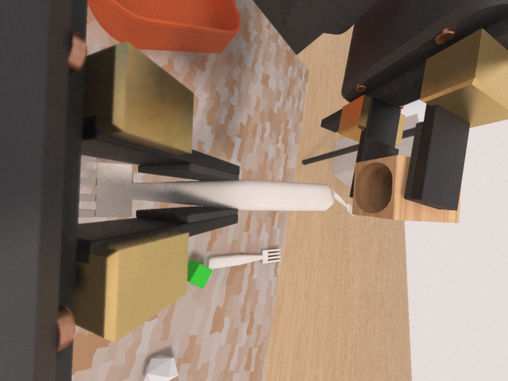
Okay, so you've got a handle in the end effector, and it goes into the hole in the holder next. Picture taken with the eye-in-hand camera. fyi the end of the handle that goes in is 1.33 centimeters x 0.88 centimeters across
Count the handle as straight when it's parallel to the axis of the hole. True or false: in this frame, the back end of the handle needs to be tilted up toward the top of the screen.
True
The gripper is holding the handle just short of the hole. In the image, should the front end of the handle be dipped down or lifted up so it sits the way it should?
down
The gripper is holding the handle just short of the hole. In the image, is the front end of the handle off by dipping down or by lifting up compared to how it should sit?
up
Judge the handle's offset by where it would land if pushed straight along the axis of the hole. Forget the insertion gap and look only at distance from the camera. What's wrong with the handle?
Too far from the camera.
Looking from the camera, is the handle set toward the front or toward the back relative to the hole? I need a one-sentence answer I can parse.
It is set toward the back.
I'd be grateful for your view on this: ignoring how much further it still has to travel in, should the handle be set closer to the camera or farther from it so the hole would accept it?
closer
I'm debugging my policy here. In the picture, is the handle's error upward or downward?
Downward
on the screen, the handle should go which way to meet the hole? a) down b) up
b
